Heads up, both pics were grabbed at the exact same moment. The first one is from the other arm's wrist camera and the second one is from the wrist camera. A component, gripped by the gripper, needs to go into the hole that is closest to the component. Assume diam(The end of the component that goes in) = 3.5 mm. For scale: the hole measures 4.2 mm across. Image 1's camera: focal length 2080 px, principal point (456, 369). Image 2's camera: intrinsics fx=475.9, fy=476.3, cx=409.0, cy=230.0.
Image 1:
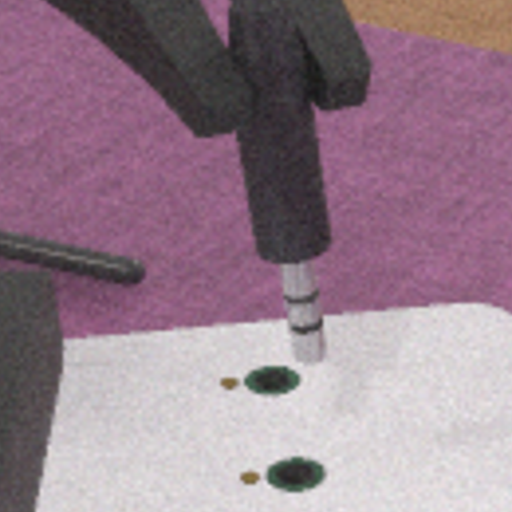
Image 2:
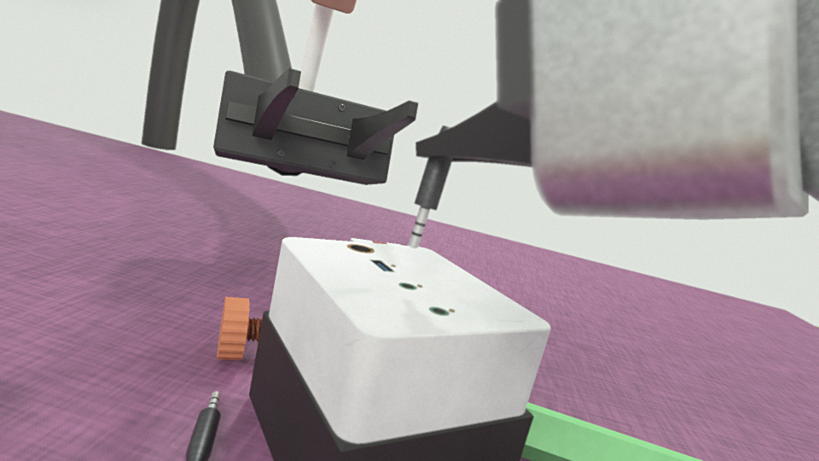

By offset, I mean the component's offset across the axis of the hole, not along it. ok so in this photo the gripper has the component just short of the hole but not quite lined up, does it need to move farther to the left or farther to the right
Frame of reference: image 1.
farther to the left

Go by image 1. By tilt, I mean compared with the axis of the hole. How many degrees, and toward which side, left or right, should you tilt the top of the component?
6 degrees, right

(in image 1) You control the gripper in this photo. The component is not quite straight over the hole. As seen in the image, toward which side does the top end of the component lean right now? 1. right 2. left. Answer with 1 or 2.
2

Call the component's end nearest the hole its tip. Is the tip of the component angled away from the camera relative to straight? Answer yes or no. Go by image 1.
yes

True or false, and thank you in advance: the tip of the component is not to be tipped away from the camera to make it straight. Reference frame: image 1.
True
